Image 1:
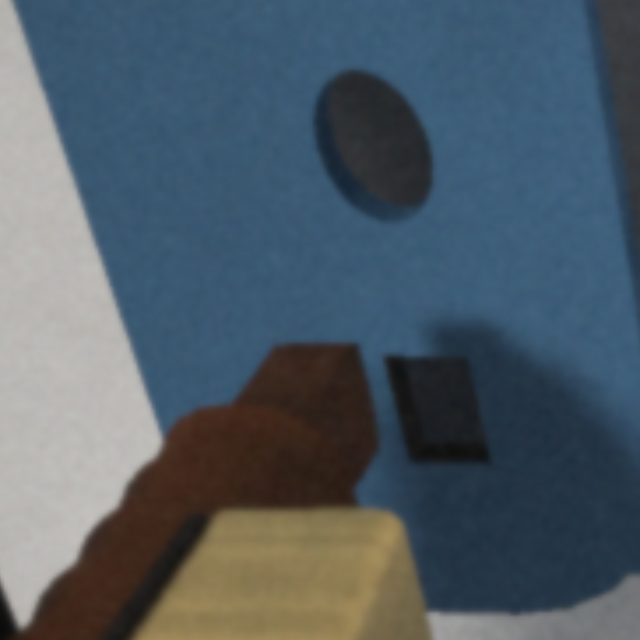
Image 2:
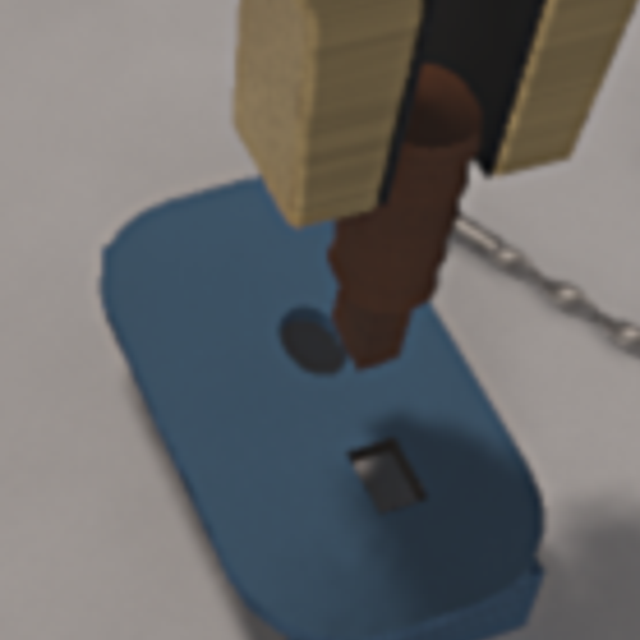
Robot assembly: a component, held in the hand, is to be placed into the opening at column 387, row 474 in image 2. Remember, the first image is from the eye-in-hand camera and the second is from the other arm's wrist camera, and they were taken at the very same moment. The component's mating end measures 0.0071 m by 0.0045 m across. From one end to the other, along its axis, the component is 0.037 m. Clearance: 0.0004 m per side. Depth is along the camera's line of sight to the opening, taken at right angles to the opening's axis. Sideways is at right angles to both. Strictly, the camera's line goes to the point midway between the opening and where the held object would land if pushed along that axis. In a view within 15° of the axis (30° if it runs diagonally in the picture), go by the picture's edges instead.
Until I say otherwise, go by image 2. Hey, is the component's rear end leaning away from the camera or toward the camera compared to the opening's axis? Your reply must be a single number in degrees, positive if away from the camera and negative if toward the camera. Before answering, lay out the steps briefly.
If it were straight, the component would be seen about 37° from end-on
It's seen about 39° from end-on
Its rear end leans 39 - 37 = 2° away from the camera, so its leading end points toward the camera
So: 2
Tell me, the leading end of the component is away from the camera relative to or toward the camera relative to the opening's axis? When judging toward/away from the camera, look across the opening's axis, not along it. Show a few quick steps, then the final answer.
Image 2: leading end at [360, 353], opening at [387, 474]
Image 1: leading end at [344, 372], opening at [437, 410]
Let g be the gap along the axis, d the offset away from image 2's camera, and s the offset to the right in image 2
s ≈ -5.3 mm
In image 2 it looks 11.5 mm out along the axis: 0.56 g + 0.83 d + 0.02 s = 11.5
In image 1 it looks 1.0 mm out along the axis: 0.59 g - 0.8 d - 0.05 s = 1.0
Solving: g = 10.6 mm, d = 6.9 mm
So: Away
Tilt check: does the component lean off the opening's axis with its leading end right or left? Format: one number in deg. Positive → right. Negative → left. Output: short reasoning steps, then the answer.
Leading end at [360, 353]
30 mm back along its center line: [411, 157]
If it were straight, that would be at [398, 160]
The difference has a component of 12.4 px right
At about 10.93 px/mm, that's 12.4 / 10.93 = 1.1 mm
Its rear end leans asin(1.1 / 30) = 2° that way, so its leading end points left
So: -2
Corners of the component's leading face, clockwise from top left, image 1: [314, 342], [358, 342], [374, 402], [331, 402]
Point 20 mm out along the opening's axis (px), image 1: [327, 577]
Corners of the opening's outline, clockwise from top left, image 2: [348, 452], [393, 438], [426, 497], [380, 512]
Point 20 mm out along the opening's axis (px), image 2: [412, 362]
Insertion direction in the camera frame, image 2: [-0.02, 0.64, 0.77]
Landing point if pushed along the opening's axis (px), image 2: [349, 412]
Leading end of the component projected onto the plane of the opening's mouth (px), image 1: [404, 294]
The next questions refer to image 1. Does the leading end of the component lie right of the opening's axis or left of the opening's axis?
Left
